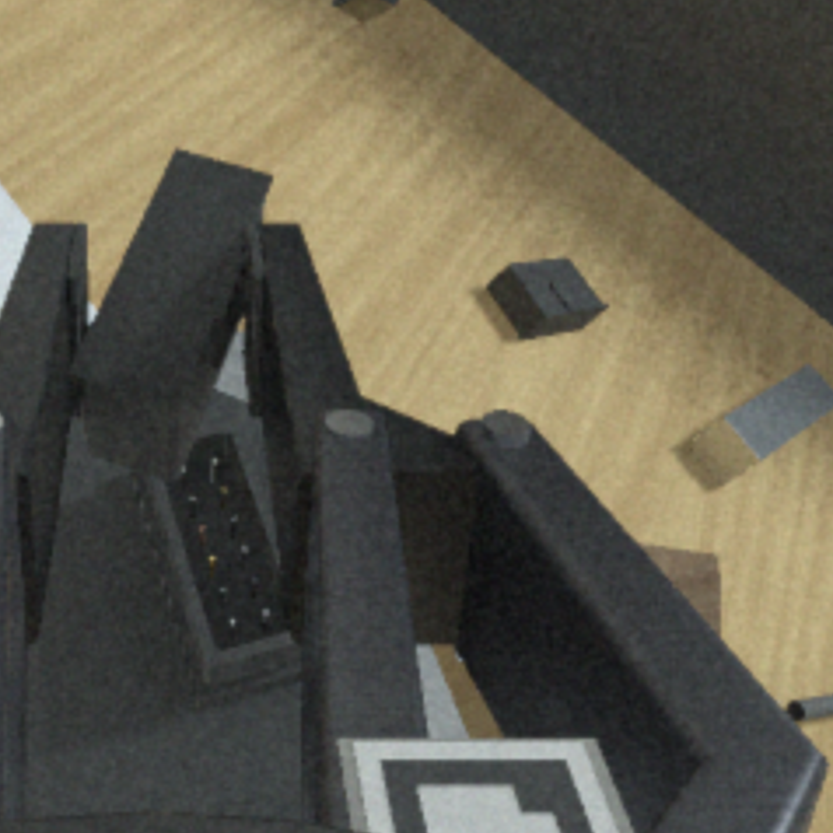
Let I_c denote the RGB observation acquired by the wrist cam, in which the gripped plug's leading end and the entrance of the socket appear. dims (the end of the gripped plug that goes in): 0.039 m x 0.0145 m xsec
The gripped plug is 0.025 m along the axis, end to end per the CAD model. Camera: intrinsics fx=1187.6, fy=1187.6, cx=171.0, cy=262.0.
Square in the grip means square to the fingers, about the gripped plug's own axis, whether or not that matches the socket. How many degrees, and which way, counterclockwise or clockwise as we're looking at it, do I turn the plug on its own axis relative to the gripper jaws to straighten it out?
20 degrees counterclockwise
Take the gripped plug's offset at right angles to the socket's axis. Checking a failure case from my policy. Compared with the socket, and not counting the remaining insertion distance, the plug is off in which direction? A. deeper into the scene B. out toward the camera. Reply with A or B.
A
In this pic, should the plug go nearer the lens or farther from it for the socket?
Nearer
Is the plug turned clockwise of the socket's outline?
Yes.
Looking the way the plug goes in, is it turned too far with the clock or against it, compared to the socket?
With it
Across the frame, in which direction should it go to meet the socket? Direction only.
right
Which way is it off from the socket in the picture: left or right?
Left
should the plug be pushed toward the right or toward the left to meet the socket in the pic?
toward the right
